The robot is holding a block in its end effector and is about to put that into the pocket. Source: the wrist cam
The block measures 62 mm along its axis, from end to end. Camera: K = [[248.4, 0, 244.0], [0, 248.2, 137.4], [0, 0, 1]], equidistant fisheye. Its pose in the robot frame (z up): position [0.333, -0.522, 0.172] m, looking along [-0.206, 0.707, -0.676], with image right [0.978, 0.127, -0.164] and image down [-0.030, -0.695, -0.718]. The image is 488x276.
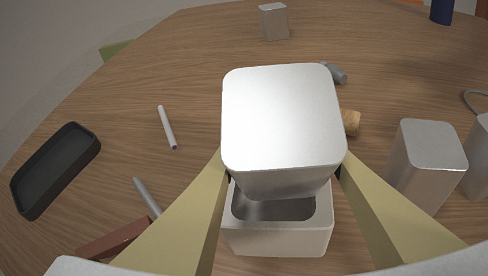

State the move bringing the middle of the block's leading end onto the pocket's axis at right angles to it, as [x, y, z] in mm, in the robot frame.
[-4.0, -10.7, 0.0]

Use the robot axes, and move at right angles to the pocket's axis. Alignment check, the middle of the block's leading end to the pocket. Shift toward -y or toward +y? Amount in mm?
11 mm -y

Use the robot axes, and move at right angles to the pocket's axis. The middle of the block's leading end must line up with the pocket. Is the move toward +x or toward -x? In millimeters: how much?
4 mm -x

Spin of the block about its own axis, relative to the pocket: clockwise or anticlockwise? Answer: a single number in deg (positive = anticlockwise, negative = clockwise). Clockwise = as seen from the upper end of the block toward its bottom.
5

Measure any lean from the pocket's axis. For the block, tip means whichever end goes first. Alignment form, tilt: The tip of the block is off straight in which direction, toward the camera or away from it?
The tip is off straight by 23° away from the camera.

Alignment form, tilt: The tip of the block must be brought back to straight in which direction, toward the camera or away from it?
The tip must be brought back 23° toward the camera.

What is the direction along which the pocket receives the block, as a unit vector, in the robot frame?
[0.00, 0.00, -1.00]

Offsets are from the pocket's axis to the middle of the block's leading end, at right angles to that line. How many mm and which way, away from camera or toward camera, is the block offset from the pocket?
10 mm away from the camera.

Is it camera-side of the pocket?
No.
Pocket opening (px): [274, 185]
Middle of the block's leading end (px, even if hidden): [280, 161]
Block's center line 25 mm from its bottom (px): [280, 146]
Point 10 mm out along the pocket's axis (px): [273, 175]
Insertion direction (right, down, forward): [0.16, 0.72, 0.68]
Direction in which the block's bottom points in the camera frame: [0.13, 0.40, 0.91]
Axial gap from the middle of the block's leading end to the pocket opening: 9 mm
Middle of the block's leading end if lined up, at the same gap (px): [273, 175]
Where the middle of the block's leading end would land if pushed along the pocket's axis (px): [281, 171]
